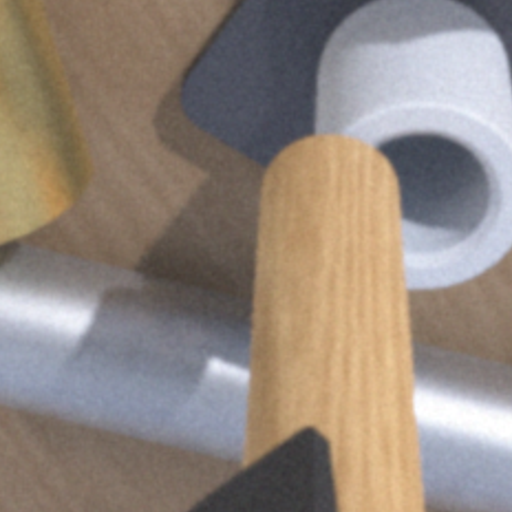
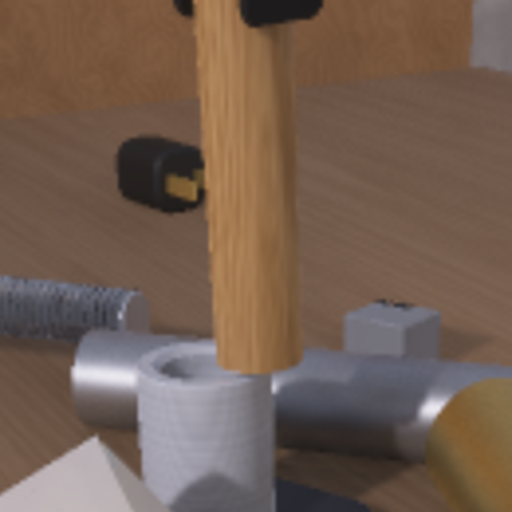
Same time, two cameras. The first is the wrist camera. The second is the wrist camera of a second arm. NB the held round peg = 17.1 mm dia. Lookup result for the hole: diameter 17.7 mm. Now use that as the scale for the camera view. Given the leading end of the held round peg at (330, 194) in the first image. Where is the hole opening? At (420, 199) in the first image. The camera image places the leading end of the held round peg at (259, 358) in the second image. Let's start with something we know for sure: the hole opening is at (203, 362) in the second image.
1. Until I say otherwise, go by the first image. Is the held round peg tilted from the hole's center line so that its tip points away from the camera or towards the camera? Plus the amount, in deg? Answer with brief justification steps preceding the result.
Tip at (330, 194)
30 mm back along its center line: (330, 332)
If it were straight, that would be at (325, 335)
The difference has a component of 3.7 px towards the camera
At about 7.62 px/mm, that's 3.7 / 7.62 = 0.5 mm
Its back end leans asin(0.5 / 30) = 1° that way, so its tip points away from the camera
Final answer: 1° away
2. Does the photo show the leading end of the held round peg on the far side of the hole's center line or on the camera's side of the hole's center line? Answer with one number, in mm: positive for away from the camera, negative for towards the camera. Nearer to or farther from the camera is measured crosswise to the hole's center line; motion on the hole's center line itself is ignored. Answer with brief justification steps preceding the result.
The first image: tip at (330, 194), hole at (420, 199)
The second image: tip at (259, 358), hole at (203, 362)
Let g be the gap along the axis, d the offset away from the first image's camera, and s the offset to the right in the first image
s ≈ -11.4 mm
In the first image it looks -1.3 mm out along the axis: 0.51 g + 0.86 d + 0.04 s = -1.3
In the second image it looks 0.3 mm out along the axis: 0.95 g + 0.32 d + 0.03 s = 0.3
Solving: g = 1.3 mm, d = -1.7 mm
Final answer: -1.7
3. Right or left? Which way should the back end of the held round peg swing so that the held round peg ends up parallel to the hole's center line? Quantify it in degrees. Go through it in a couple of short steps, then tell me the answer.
Tip at (330, 194)
30 mm back along its center line: (330, 332)
If it were straight, that would be at (325, 335)
The difference has a component of 5.4 px right
At about 9.19 px/mm, that's 5.4 / 9.19 = 0.6 mm
Its back end leans asin(0.6 / 30) = 1° that way, so its tip points left
Final answer: 1° left
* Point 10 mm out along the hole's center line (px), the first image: (423, 242)
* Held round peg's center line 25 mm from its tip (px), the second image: (253, 230)
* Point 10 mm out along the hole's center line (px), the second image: (201, 312)
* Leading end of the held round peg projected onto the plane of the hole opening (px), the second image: (260, 364)
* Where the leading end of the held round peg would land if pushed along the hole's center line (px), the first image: (330, 189)
